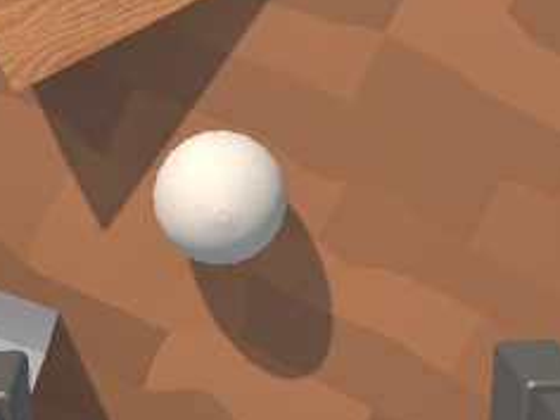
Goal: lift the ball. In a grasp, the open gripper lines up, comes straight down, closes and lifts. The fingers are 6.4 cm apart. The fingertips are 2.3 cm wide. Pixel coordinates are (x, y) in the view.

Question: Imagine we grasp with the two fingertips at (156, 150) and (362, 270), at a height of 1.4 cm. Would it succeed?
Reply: Yes.
